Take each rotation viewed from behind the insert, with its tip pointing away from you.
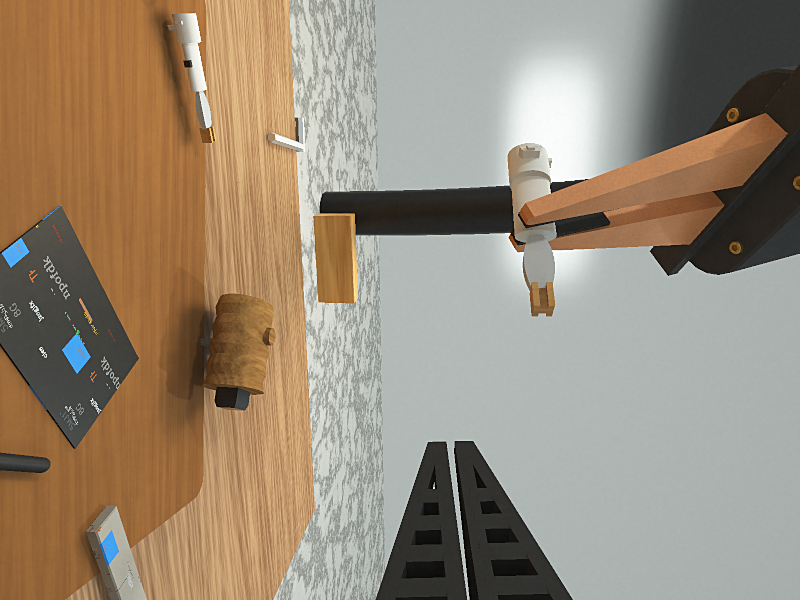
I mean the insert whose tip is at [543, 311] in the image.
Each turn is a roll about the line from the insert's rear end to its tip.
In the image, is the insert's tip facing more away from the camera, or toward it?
toward
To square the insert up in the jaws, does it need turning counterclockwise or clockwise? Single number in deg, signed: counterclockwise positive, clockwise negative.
12
